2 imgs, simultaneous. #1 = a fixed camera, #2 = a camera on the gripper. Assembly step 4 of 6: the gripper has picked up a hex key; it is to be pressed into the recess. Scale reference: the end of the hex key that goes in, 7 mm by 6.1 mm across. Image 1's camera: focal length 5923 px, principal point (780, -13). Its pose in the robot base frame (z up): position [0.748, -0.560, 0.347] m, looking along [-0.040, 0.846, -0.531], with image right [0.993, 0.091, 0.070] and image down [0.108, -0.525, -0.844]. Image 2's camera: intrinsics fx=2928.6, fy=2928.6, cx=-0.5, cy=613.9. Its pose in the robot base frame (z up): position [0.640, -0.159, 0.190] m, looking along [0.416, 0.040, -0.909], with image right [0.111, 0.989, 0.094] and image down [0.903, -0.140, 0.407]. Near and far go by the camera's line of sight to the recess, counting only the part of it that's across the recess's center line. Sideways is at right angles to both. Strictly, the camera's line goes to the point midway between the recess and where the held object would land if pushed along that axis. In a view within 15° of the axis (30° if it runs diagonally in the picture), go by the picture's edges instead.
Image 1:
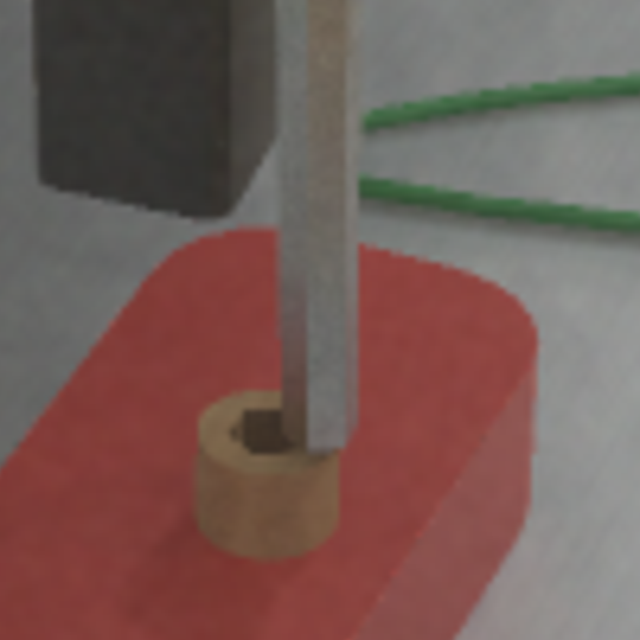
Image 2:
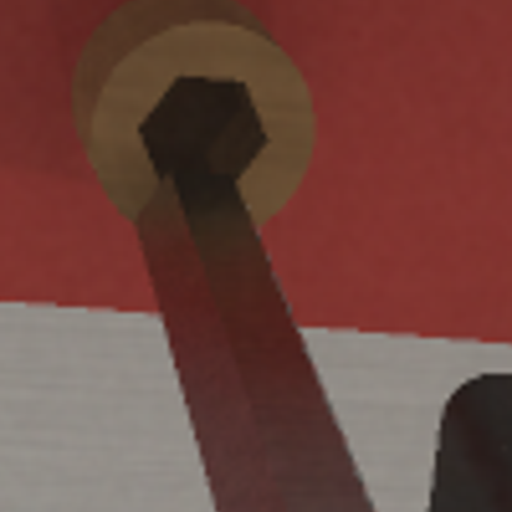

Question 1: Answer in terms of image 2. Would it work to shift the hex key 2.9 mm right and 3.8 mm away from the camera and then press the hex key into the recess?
No. That move goes the wrong way. Tilt the hex key's back end 3° right and 2° away from the camera, pivoting on its tip. Turn it 3° clockwise, as seen from its back end. Move the hex key 2.9 mm right and 3.8 mm towards the camera. Then push it straight in.
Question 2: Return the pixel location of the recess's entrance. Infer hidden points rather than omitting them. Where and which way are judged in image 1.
(269, 431)
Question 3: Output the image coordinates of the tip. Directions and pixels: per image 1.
(319, 432)
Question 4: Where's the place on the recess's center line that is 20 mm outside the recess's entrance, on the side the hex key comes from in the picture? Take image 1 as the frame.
(275, 247)
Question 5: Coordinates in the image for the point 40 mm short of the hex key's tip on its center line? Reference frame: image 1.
(319, 70)
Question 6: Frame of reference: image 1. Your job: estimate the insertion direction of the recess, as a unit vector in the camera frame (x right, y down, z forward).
[-0.07, 0.84, 0.53]
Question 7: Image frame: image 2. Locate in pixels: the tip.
(194, 222)
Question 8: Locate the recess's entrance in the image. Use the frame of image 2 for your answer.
(203, 135)
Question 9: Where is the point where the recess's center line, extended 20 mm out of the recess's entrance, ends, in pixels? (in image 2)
(265, 237)
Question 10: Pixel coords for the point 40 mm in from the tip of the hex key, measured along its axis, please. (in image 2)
(282, 470)
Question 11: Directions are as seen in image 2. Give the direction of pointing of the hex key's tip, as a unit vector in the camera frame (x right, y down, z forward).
[-0.04, -0.40, 0.92]
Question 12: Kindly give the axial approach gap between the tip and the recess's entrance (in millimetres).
1.3 mm
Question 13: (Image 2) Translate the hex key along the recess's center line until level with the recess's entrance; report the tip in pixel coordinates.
(191, 216)
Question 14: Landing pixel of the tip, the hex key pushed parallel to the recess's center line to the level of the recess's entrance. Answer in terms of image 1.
(318, 444)
